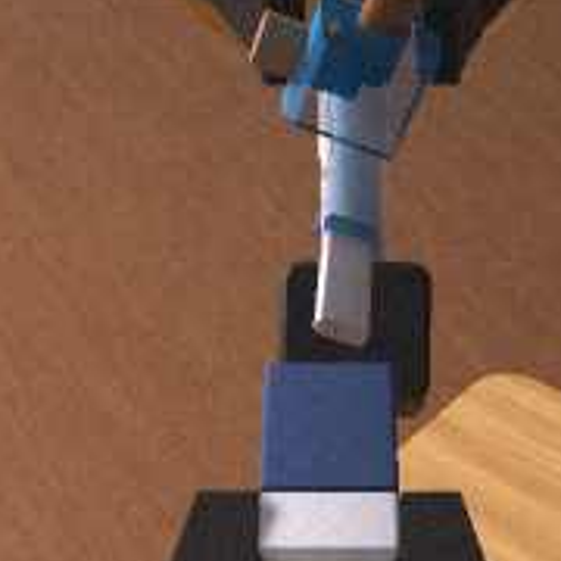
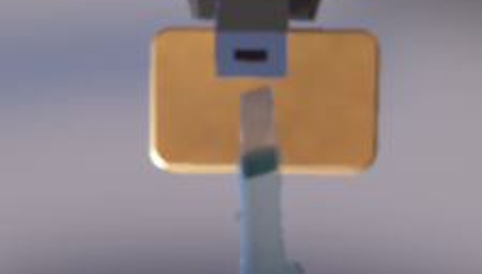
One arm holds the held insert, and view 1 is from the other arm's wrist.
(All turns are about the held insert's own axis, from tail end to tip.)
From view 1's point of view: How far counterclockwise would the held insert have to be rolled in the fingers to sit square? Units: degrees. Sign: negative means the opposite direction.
+21
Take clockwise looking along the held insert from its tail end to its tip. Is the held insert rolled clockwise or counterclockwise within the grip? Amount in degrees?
Counterclockwise, 21°
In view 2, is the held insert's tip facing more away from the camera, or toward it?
Away
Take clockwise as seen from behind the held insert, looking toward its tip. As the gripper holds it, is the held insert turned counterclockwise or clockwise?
Counterclockwise
